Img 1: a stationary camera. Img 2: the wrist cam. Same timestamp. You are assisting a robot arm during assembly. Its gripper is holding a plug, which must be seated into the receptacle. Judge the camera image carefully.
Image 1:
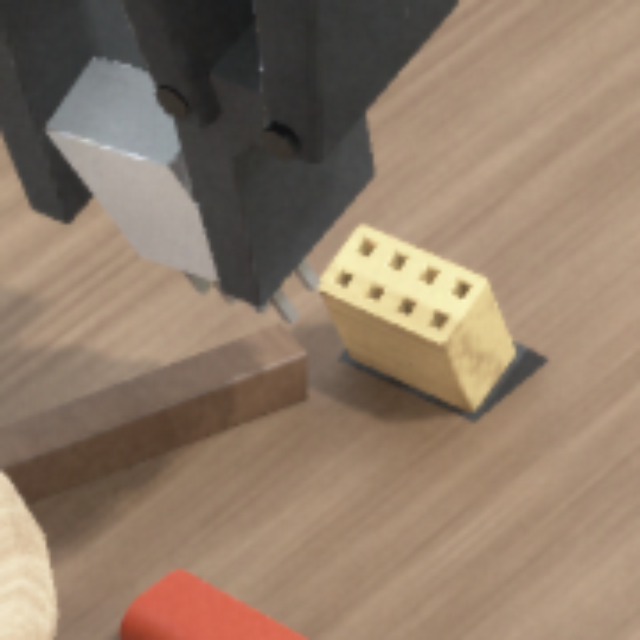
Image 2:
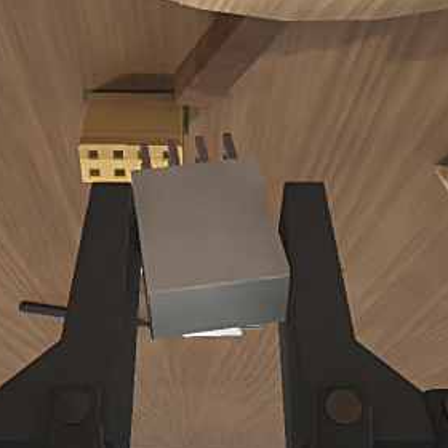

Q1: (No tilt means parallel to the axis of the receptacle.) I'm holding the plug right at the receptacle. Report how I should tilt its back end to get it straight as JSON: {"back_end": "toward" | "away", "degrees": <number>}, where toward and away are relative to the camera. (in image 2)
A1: {"back_end": "away", "degrees": 2.6}
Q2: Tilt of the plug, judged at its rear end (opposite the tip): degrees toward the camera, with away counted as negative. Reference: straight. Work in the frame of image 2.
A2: 2.6°
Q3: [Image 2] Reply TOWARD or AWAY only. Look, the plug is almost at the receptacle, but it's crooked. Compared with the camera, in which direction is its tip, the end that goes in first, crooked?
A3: AWAY
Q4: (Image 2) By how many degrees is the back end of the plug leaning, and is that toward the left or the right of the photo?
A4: 9.1°, toward the right.
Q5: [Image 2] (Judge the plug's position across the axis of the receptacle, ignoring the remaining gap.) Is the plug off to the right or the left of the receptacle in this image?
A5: The right
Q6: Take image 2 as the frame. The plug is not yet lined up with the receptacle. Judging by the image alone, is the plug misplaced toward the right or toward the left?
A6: Toward the right
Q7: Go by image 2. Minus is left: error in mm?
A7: 10.2 mm
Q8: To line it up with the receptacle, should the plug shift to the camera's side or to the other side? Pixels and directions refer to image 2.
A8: the other side
